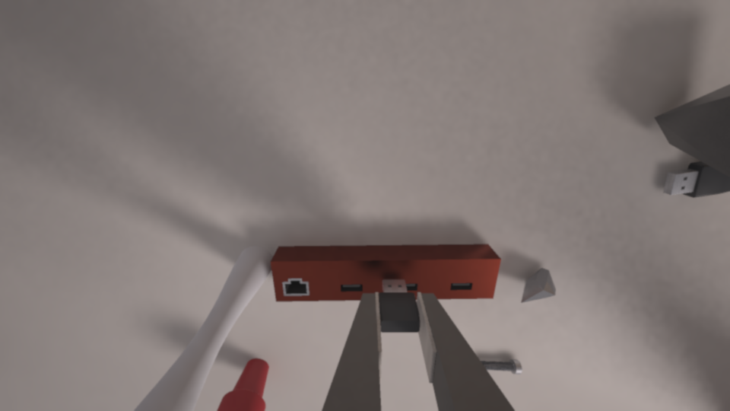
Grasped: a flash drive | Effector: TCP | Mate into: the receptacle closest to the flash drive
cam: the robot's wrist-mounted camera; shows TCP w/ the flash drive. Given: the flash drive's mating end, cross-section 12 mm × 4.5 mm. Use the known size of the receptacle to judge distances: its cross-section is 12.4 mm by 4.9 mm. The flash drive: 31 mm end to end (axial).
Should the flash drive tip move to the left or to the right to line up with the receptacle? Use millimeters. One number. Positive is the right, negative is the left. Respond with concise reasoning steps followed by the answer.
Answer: Tip at [393, 282], receptacle at [406, 287]
Gap along the axis ≈ 3.0 mm
Pushed straight in, it lands at [393, 279]
Its miss has a component of 11.7 px to the left
Scale that way ≈ 1.78 px/mm
Offset = 11.7 / 1.78 = 6.6 mm
Answer: 6.6
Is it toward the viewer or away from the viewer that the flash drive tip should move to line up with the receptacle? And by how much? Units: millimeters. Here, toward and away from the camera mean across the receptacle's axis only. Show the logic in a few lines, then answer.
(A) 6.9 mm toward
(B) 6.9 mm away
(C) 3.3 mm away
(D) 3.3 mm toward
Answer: Tip at [393, 282], receptacle at [406, 287]
Gap along the axis ≈ 3.0 mm
Pushed straight in, it lands at [393, 279]
Its miss has a component of 10.2 px toward the viewer
Scale that way ≈ 1.48 px/mm
Offset = 10.2 / 1.48 = 6.9 mm
Answer: B
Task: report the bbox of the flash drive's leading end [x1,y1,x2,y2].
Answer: [382, 279, 404, 286]
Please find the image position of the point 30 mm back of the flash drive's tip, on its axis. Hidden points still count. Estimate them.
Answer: [399, 324]
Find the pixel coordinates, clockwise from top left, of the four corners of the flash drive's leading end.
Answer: [382, 279], [404, 279], [404, 286], [382, 286]
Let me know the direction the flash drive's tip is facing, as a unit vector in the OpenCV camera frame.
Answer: [0.00, -0.37, 0.93]
